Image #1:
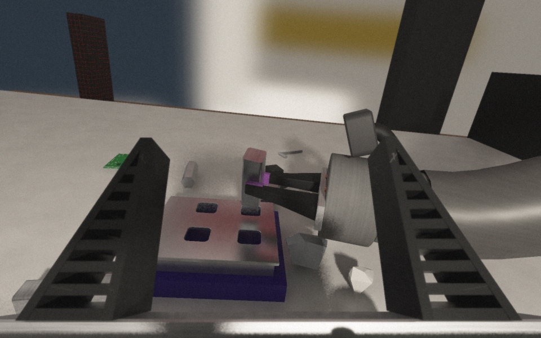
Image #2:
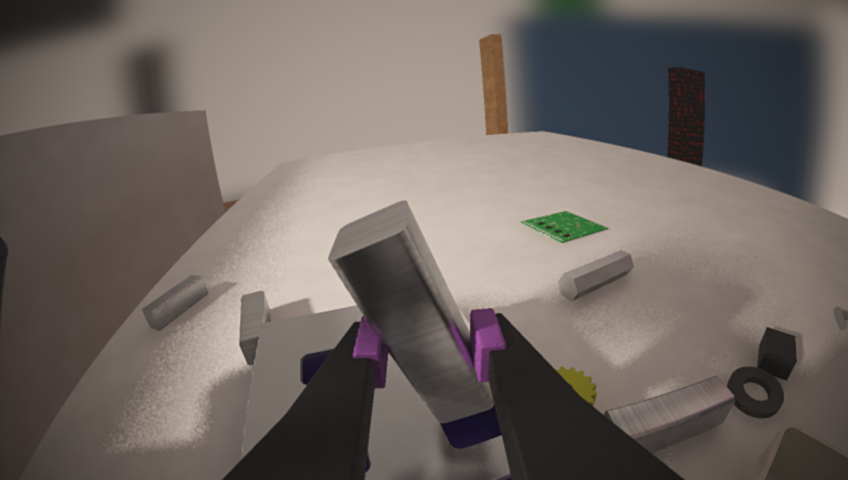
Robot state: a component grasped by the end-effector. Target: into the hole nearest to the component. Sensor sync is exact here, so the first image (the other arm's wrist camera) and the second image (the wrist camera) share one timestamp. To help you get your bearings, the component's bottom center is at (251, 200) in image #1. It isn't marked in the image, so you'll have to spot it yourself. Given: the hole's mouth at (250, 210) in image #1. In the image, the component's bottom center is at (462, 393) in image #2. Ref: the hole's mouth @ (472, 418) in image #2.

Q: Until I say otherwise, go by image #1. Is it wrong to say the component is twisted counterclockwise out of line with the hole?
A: Yes
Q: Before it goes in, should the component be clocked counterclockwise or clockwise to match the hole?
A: counterclockwise
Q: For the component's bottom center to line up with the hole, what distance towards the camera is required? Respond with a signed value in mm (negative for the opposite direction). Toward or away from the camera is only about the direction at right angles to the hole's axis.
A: -3.1
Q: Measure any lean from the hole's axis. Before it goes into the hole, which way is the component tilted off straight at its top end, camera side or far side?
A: Camera side
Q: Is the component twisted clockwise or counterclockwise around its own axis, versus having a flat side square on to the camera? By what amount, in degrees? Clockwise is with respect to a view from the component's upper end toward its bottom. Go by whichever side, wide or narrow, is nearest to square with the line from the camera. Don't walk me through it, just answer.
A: 14° clockwise
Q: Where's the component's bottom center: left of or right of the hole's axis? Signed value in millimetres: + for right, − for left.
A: -0.2
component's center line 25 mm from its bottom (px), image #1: (252, 184)
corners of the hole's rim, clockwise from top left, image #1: (241, 204), (260, 205), (260, 216), (240, 214)
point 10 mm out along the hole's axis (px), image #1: (251, 202)
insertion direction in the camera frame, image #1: [-0.10, 0.92, 0.38]
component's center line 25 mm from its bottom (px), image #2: (433, 343)
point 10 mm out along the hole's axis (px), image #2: (472, 399)
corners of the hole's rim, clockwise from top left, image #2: (433, 405), (488, 389), (514, 429), (453, 450)
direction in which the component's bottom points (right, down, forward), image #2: [0.39, 0.82, 0.42]
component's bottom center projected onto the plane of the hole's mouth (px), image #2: (463, 420)
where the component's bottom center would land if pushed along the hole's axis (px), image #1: (250, 211)
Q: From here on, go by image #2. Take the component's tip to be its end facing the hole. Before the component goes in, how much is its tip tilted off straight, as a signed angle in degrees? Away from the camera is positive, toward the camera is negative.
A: +6°
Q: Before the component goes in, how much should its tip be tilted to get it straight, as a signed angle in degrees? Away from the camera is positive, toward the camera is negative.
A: -6°
